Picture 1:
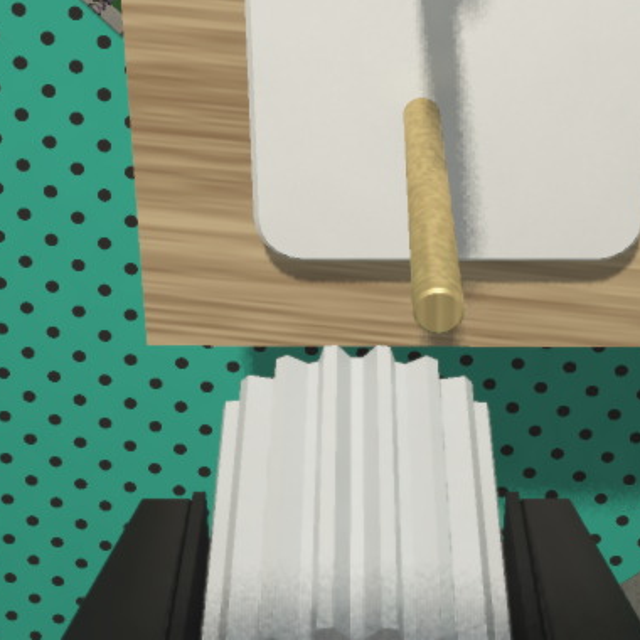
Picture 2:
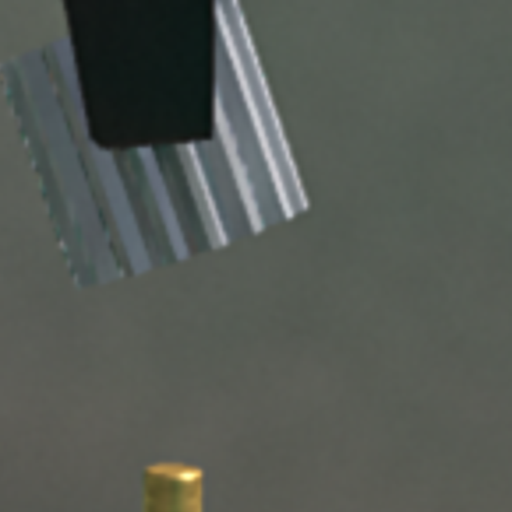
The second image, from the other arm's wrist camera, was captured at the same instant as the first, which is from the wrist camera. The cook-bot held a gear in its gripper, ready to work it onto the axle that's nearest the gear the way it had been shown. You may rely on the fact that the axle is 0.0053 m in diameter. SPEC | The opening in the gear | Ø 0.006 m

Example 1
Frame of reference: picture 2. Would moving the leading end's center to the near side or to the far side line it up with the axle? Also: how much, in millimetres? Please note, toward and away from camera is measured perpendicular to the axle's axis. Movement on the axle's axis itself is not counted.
8 mm to the near side

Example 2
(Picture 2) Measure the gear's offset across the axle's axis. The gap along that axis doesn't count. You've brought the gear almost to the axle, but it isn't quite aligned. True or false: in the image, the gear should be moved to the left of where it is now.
True

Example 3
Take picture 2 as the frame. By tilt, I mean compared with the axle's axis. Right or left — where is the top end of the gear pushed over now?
It is pushed over to the left.

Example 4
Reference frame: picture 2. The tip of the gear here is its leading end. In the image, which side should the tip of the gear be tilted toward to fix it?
Left
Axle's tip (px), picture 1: [438, 312]
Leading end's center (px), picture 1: [355, 427]
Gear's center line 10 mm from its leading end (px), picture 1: [356, 541]
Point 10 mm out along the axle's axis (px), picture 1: [443, 370]
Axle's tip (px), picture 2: [172, 469]
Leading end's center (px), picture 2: [191, 246]
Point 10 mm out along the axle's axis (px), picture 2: [174, 360]
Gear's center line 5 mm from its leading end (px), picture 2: [173, 196]
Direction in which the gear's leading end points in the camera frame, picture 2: [0.34, 0.93, 0.11]
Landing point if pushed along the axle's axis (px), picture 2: [187, 454]
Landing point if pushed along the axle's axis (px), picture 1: [360, 303]

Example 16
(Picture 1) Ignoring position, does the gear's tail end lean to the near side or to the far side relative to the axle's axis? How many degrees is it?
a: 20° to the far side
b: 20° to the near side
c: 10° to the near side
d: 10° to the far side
a

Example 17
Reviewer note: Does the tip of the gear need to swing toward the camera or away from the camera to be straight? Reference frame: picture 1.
The tip needs to swing 20° away from the camera.
